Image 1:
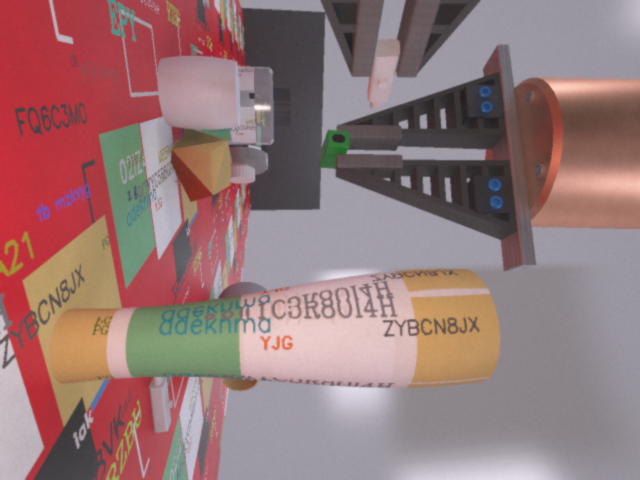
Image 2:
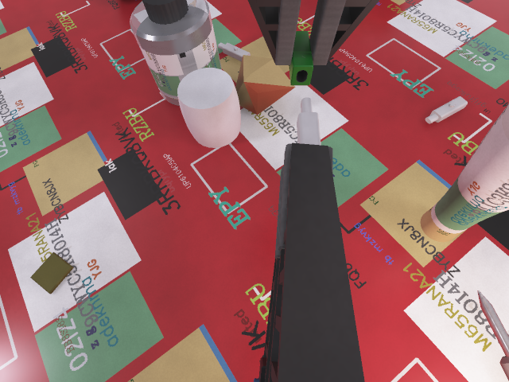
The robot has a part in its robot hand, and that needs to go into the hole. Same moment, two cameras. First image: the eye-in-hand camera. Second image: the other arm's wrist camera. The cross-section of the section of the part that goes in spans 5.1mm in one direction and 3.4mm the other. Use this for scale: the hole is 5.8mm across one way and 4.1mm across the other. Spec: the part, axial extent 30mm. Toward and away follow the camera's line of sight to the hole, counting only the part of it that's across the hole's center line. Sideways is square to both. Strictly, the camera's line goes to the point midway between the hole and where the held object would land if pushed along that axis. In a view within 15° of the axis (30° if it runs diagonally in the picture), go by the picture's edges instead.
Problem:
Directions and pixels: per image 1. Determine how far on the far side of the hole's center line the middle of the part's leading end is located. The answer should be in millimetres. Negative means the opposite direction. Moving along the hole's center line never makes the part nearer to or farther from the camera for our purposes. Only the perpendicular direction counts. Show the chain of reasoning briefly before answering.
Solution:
Image 1: tip at [376, 105], hole at [338, 138]
Image 2: tip at [305, 101], hole at [301, 76]
Let g be the gap along the axis, d the offset away from image 1's camera, and s the offset to the right in image 1
s ≈ 8.1 mm
In image 1 it looks 16.9 mm out along the axis: 0.52 g + 0.85 d - 0.04 s = 16.9
In image 2 it looks 8.2 mm out along the axis: 0.65 g - 0.45 d - 0.61 s = 8.2
Solving: g = 24.1 mm, d = 5.5 mm
Final answer: 5.5

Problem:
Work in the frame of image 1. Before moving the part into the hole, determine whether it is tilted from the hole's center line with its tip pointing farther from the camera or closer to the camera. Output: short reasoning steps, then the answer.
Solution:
Tip at [376, 105]
30 mm back along its center line: [386, 48]
If it were straight, that would be at [405, 49]
The difference has a component of 6.4 px closer to the camera
At about 2.59 px/mm, that's 6.4 / 2.59 = 2.5 mm
Its tail end leans asin(2.5 / 30) = 5° that way, so its tip points farther from the camera
Final answer: farther

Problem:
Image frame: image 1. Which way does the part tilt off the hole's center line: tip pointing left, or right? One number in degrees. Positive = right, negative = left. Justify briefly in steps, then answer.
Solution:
Tip at [376, 105]
30 mm back along its center line: [386, 48]
If it were straight, that would be at [405, 49]
The difference has a component of 17.6 px left
At about 3.23 px/mm, that's 17.6 / 3.23 = 5.4 mm
Its tail end leans asin(5.4 / 30) = 10° that way, so its tip points right
Final answer: 10

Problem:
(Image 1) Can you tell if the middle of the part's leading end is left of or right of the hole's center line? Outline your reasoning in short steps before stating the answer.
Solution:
Tip at [376, 105], hole at [338, 138]
Gap along the axis ≈ 24.1 mm
Pushed straight in, it lands at [359, 136]
Its miss has a component of 18.4 px right
Scale that way ≈ 2.27 px/mm
Offset = 18.4 / 2.27 = 8.1 mm
Final answer: right
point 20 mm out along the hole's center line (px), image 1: [349, 112]
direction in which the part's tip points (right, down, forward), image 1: [0.04, 0.25, 0.97]
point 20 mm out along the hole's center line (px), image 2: [306, 113]
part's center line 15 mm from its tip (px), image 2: [308, 141]
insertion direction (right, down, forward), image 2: [0.00, -0.86, 0.50]
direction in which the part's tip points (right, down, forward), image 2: [-0.01, -0.95, 0.32]
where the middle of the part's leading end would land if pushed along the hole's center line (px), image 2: [300, 55]
